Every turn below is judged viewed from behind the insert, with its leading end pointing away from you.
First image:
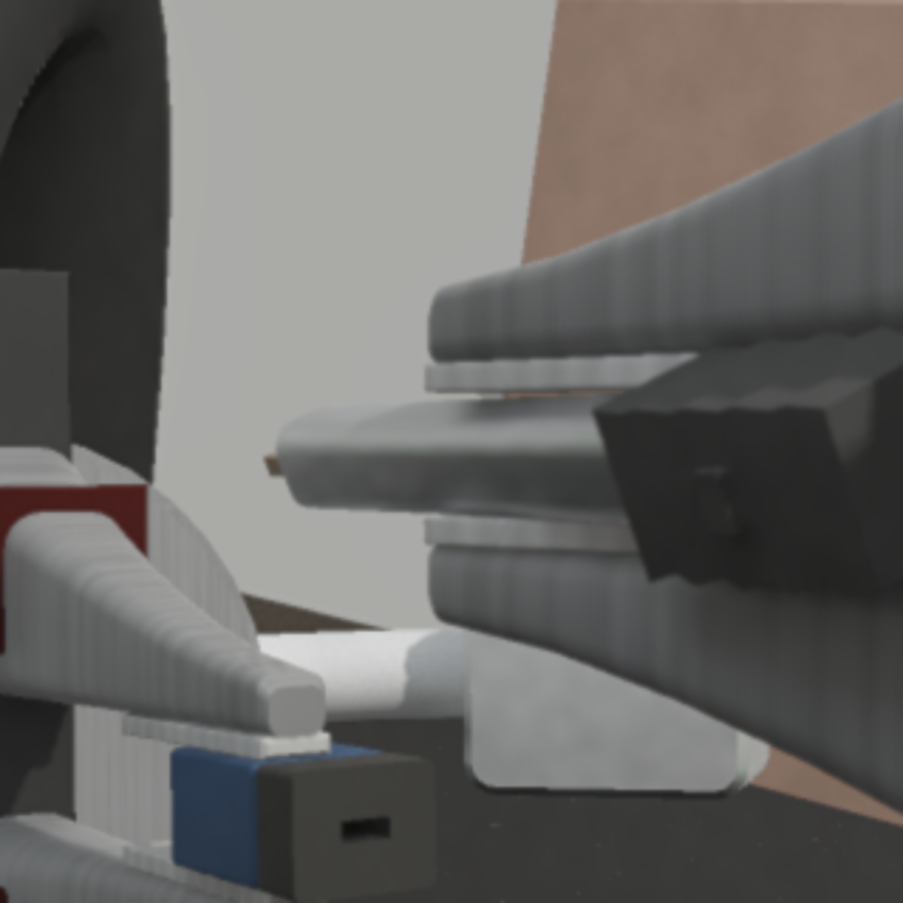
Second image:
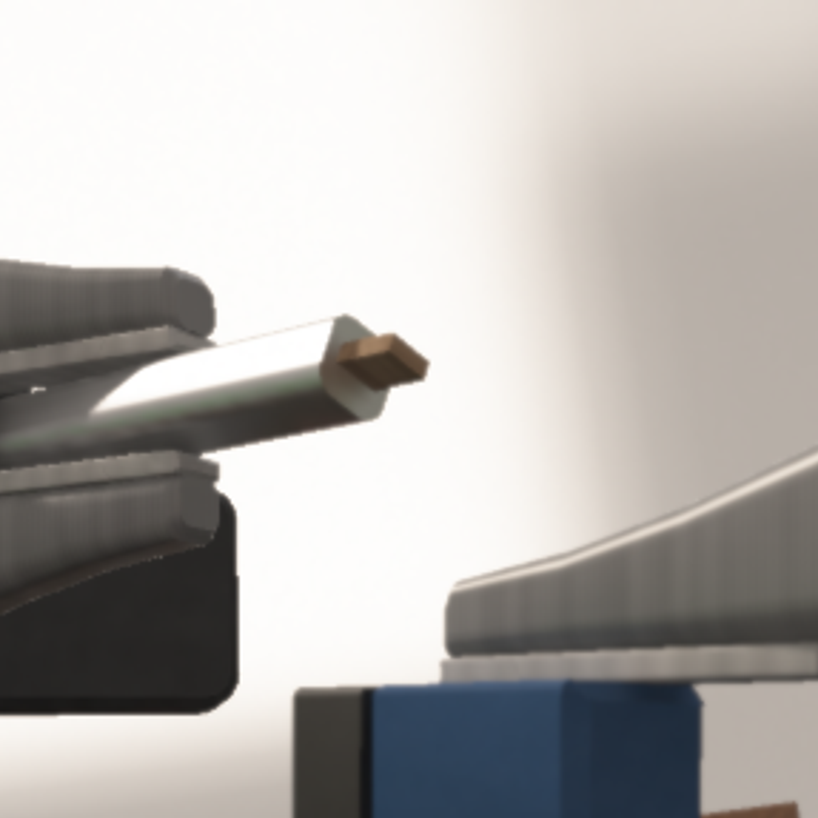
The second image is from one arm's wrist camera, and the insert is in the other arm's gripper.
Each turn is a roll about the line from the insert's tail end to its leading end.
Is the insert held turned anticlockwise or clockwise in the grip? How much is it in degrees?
anticlockwise, 23 deg
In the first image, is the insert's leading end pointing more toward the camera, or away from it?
away
